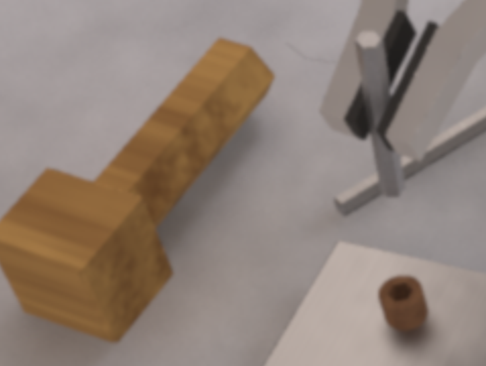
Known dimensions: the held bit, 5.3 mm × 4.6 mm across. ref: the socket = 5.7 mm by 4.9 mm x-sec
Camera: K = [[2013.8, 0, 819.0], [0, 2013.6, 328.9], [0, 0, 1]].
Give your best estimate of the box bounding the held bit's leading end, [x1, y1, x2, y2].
[380, 180, 404, 198]
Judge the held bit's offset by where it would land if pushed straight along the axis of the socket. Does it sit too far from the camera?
Yes.
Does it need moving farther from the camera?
No.
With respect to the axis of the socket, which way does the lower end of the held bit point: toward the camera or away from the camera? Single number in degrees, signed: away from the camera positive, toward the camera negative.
+8
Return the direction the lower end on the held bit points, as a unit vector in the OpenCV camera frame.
[-0.08, 0.54, 0.84]
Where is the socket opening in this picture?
(400, 292)
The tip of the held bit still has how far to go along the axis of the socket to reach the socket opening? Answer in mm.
22 mm
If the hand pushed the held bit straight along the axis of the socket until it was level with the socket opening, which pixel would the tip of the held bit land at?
(412, 258)
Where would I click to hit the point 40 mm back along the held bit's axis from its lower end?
(372, 66)
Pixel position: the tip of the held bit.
(392, 189)
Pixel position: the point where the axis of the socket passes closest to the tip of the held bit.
(380, 223)
